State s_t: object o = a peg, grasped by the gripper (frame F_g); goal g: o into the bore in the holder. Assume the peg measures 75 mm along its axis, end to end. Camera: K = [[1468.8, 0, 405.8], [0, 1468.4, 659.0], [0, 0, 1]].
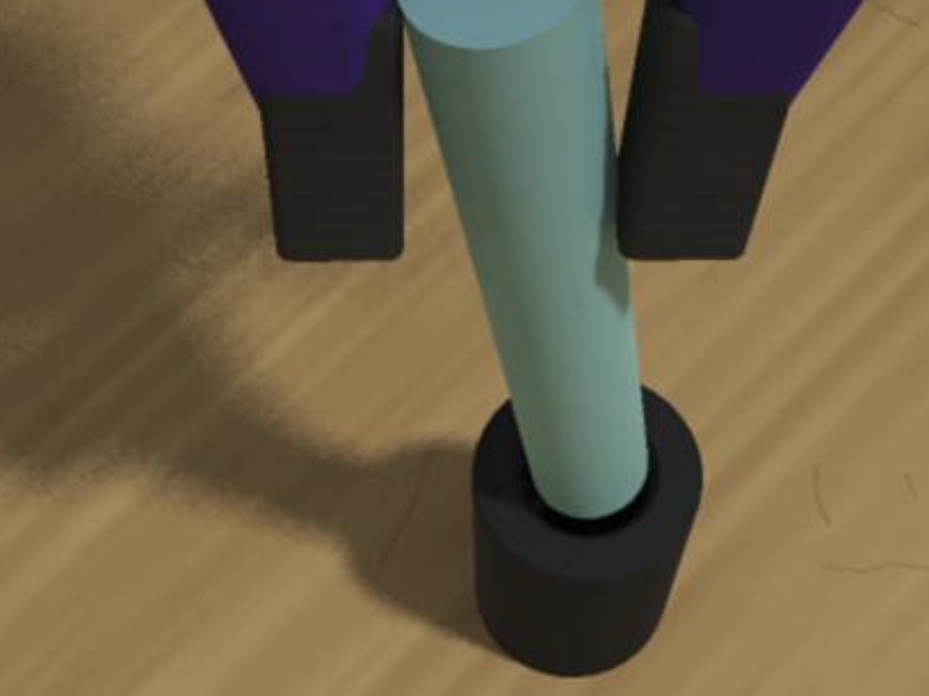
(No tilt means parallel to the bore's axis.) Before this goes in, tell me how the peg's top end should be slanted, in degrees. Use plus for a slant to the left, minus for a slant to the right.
-8°

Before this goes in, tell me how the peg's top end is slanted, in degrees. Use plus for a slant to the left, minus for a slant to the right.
+8°

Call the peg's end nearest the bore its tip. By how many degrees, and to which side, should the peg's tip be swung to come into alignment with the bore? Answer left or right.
8 degrees, left

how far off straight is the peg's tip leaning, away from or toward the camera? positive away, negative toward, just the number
+2°

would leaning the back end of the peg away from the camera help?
yes
